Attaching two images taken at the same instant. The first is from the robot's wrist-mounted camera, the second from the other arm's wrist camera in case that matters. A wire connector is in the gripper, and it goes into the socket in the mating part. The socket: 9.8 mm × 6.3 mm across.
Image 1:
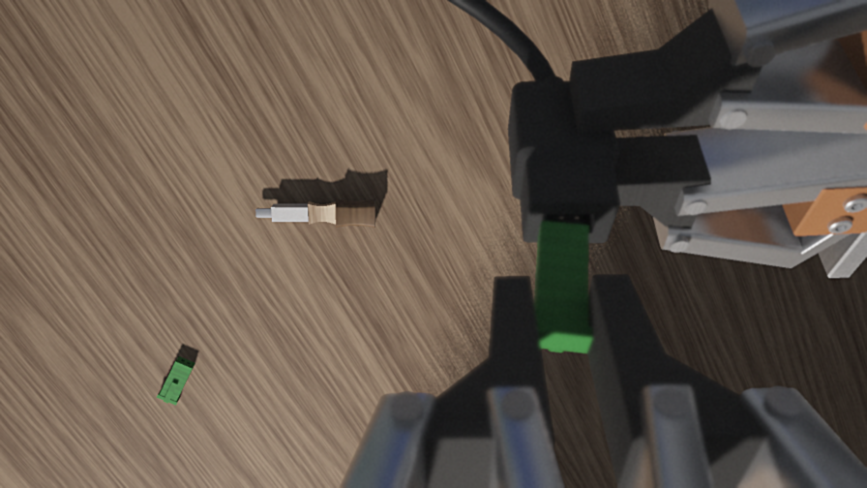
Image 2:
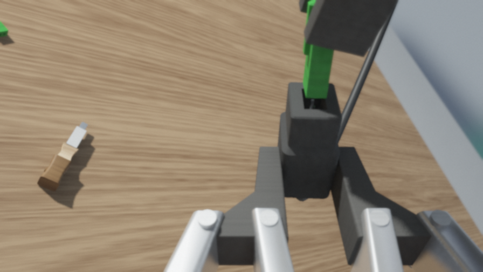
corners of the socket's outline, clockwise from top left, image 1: (546, 214), (598, 214), (592, 233), (542, 233)
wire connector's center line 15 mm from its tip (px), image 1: (560, 297)

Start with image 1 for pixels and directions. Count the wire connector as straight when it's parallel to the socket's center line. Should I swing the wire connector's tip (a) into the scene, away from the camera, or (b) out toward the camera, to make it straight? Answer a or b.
b

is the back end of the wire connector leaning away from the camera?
no
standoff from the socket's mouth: 0.002 m
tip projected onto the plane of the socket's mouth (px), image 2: (313, 95)
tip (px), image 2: (314, 90)

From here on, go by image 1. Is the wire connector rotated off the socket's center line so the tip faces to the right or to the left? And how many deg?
7 degrees right

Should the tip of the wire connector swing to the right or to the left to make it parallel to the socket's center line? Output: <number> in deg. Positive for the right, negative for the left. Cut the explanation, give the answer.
-7
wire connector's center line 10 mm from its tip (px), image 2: (318, 57)
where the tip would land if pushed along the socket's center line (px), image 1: (562, 223)
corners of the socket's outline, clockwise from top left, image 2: (301, 88), (323, 89), (327, 109), (304, 109)
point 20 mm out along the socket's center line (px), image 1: (581, 314)
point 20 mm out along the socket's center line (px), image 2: (324, 32)
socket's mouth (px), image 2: (313, 98)
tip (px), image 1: (562, 230)

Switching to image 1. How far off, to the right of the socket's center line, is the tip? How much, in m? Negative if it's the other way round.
-0.002
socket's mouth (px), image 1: (569, 223)
